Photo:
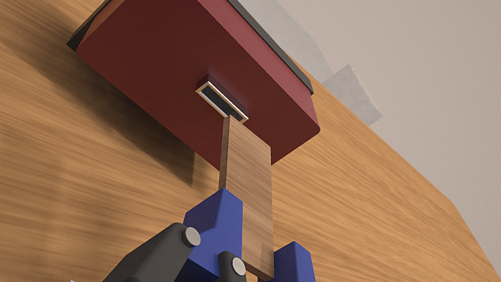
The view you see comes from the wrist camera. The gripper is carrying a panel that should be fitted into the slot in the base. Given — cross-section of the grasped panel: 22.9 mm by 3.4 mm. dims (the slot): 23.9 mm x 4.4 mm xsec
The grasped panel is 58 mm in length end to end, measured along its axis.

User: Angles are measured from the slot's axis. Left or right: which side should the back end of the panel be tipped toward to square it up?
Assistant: Right

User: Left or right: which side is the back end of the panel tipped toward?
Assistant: Left

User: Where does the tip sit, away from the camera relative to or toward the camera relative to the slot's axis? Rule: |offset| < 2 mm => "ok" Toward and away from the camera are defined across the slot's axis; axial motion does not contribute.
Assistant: Toward

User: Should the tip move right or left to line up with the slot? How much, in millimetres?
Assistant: 10.2 mm left

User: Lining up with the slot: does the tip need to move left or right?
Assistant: Left

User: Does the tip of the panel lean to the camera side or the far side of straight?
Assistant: It leans to the camera side, by 8°.

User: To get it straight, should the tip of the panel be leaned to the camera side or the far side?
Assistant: Lean it 8° to the far side.

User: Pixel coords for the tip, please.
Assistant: (247, 133)

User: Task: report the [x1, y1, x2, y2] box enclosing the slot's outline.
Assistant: [200, 86, 243, 124]

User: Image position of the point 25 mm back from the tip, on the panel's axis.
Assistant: (246, 182)

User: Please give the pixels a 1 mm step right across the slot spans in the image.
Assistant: 2.2

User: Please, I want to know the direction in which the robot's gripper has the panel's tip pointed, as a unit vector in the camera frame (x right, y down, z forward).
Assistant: [0.01, -0.70, 0.72]

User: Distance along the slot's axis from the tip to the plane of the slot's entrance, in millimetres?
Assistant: 34.8 mm

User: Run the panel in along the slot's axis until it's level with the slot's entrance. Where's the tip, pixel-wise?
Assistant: (244, 87)
